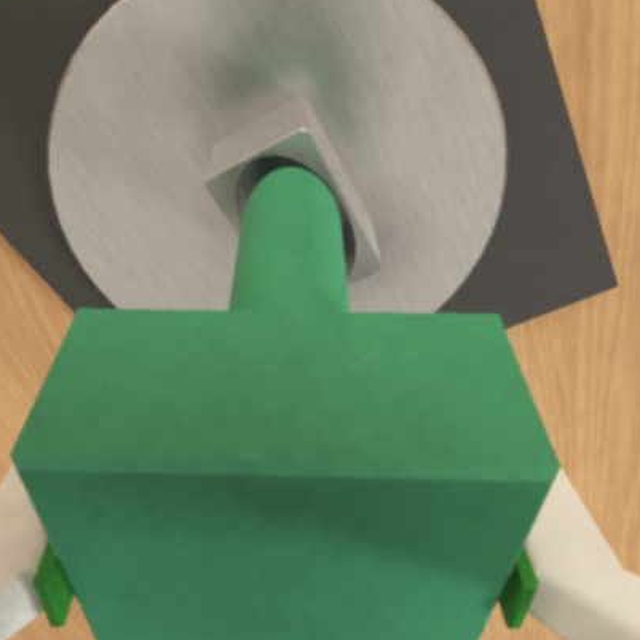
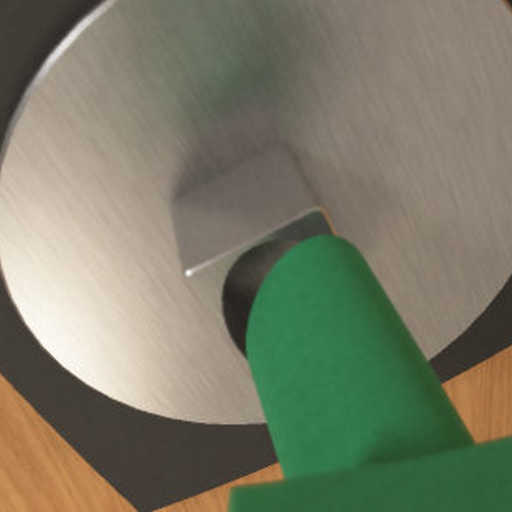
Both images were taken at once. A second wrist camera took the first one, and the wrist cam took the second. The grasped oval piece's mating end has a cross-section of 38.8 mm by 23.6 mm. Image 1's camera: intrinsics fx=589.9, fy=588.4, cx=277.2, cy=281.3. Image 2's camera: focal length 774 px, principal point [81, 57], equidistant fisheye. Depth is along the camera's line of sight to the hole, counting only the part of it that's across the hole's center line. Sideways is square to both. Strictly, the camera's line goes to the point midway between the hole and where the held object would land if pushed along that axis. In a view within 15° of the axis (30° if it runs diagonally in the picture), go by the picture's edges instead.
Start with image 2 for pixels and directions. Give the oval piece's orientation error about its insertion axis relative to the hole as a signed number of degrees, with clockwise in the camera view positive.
29°

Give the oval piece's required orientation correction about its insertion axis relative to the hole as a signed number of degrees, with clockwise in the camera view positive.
-29°

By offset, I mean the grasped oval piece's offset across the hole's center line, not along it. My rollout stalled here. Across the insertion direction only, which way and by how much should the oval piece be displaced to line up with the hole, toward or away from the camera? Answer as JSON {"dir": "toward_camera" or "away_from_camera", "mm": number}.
{"dir": "away_from_camera", "mm": 1}

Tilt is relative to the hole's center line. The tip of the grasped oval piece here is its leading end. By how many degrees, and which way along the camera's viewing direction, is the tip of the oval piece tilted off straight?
3° away from the camera

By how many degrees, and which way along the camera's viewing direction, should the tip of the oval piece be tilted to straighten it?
3° toward the camera

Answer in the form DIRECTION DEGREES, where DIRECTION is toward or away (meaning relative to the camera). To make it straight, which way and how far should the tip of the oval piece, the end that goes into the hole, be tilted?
toward 3

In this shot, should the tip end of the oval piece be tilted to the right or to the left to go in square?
It should be tilted to the right.

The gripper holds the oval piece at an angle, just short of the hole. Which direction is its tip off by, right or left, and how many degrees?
Left, 2 degrees

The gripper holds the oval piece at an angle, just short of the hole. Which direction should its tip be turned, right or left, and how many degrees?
Right, 2 degrees

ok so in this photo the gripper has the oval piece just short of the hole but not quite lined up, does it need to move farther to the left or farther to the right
farther to the left

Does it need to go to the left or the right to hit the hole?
left
